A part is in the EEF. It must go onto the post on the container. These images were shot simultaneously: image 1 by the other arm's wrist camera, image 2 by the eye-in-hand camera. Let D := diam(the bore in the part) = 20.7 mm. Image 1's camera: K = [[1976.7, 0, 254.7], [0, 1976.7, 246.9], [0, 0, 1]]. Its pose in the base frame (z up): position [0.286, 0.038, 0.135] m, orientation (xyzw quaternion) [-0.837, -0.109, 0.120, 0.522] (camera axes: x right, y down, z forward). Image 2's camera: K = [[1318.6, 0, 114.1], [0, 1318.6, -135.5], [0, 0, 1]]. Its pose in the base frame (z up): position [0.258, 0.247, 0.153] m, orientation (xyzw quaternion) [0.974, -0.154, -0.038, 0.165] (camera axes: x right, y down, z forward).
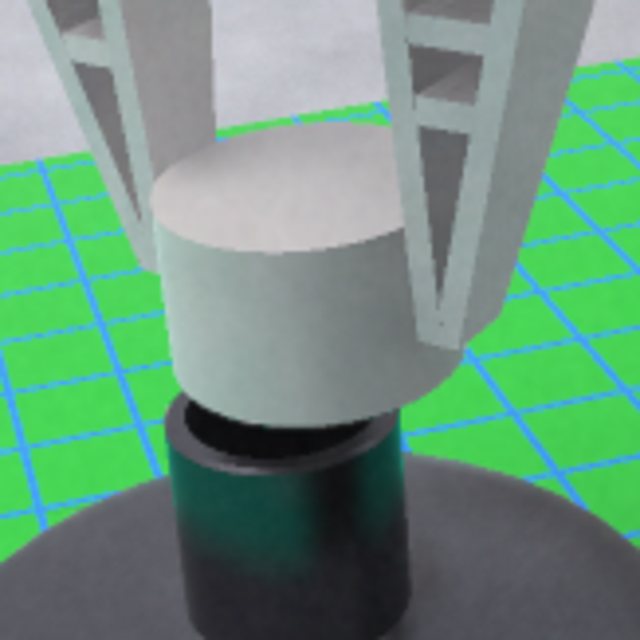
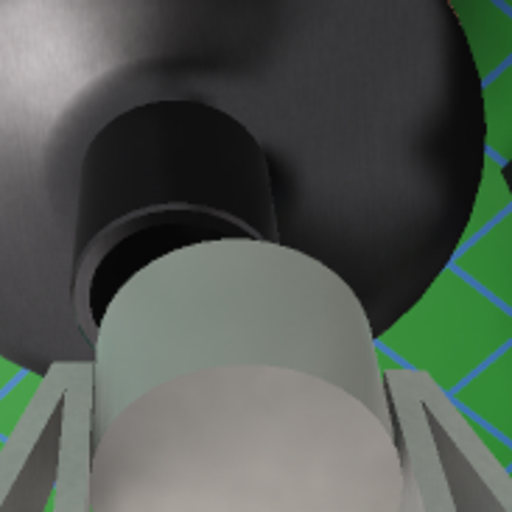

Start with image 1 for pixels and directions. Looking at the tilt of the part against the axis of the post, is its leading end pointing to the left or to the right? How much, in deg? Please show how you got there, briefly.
Leading end at (319, 351)
10 mm back along its center line: (308, 240)
If it were straight, that would be at (310, 239)
The difference has a component of 2.2 px to the left
At about 12.73 px/mm, that's 2.2 / 12.73 = 0.2 mm
Its back end leans asin(0.2 / 10) = 1° that way, so its leading end points to the right
Final answer: Right, 1 deg
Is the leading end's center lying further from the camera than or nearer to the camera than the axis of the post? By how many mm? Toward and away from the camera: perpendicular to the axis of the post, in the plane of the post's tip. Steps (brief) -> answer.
Image 1: leading end at (319, 351), post at (280, 407)
Image 2: leading end at (234, 351), post at (178, 298)
Let g be the gap along the axis, d the offset away from image 1's camera, and s the offset to the right in image 1
s ≈ 3.6 mm
In image 1 it looks 4.2 mm out along the axis: 0.87 g + 0.5 d - 0.01 s = 4.2
In image 2 it looks 4.4 mm out along the axis: 0.61 g - 0.65 d - 0.45 s = 4.4
Solving: g = 6.6 mm, d = -3.0 mm
Final answer: Nearer, 3.0 mm
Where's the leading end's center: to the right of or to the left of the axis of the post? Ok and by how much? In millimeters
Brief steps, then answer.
Leading end at (319, 351), post at (280, 407)
Gap along the axis ≈ 6.7 mm
Pushed straight on, it lands at (325, 422)
Its miss has a component of 43.0 px to the right
Scale that way ≈ 12.07 px/mm
Offset = 43.0 / 12.07 = 3.6 mm
Final answer: Right, 3.6 mm
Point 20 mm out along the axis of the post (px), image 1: (260, 189)
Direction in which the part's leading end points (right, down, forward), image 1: [0.10, 0.89, 0.44]
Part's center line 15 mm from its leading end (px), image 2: (245, 489)
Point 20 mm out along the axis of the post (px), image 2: (183, 465)
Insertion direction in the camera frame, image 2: [0.02, -0.33, 0.94]
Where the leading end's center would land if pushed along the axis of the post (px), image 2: (229, 301)
